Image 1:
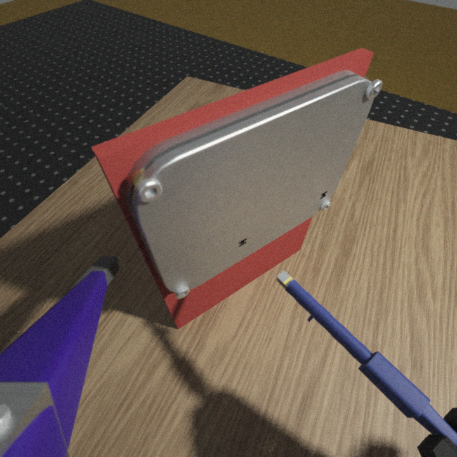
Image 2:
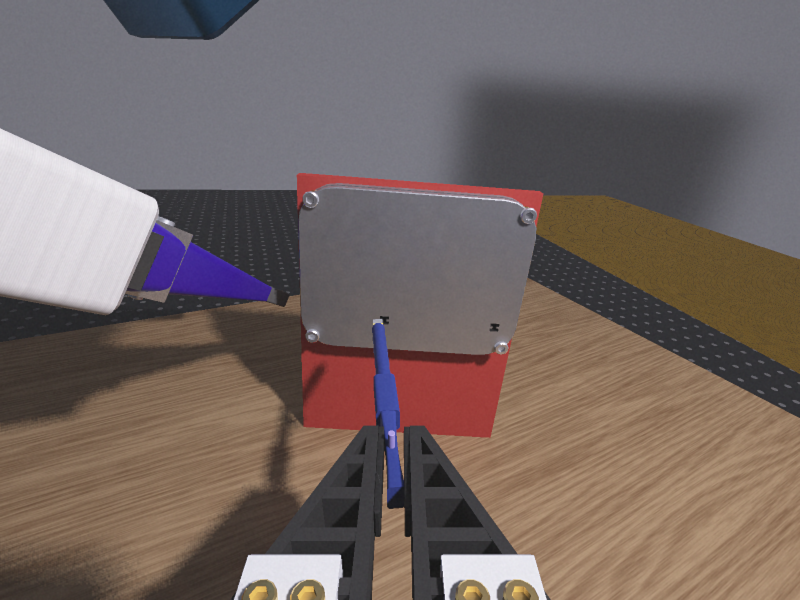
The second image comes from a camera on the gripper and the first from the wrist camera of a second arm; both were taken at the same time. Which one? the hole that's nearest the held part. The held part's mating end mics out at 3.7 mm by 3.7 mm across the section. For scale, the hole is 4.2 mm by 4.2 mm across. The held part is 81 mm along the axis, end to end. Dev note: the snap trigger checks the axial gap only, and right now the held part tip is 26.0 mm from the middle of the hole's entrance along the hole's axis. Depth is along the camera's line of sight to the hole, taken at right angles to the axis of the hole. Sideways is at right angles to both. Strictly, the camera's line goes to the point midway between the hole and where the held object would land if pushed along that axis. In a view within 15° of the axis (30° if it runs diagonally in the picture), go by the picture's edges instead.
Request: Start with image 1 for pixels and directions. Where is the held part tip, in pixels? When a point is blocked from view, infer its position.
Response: [279, 275]
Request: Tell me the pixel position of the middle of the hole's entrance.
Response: [242, 242]
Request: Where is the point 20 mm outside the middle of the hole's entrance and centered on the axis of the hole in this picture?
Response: [270, 275]
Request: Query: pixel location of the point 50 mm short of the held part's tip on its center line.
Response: [402, 393]
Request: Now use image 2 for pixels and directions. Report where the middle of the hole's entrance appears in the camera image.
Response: [384, 320]
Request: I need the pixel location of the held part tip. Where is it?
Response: [377, 322]
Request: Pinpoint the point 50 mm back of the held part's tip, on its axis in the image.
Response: [386, 409]
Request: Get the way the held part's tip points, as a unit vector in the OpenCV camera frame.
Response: [-0.10, -0.47, 0.88]
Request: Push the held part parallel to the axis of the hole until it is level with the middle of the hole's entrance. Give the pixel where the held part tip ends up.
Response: [380, 295]
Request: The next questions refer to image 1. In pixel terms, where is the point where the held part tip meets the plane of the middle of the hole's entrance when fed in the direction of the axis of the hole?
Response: [238, 228]
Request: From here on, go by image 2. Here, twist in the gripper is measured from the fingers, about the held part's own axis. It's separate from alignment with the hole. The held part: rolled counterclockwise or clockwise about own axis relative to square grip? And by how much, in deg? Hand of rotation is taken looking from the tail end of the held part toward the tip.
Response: Hard to tell from this view: somewhere between 11° clockwise and 22° counterclockwise. I'd look again from closer, or from another side.
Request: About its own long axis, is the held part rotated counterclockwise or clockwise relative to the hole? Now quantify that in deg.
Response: Can't tell exactly from this view: probably between 1° clockwise and 33° counterclockwise. A closer look or another angle would help.
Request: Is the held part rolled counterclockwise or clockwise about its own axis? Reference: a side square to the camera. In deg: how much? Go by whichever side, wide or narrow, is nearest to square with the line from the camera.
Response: Hard to tell from this view: somewhere between 25° clockwise and 9° counterclockwise. A closer look or another angle would help.
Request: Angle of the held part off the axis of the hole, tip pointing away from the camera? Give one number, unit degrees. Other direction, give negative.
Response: -2
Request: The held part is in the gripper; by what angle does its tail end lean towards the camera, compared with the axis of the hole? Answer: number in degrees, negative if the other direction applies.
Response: -2
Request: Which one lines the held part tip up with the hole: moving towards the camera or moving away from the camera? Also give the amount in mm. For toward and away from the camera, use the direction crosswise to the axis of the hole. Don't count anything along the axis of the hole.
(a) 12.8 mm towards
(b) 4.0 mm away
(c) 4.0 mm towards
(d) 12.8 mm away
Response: d
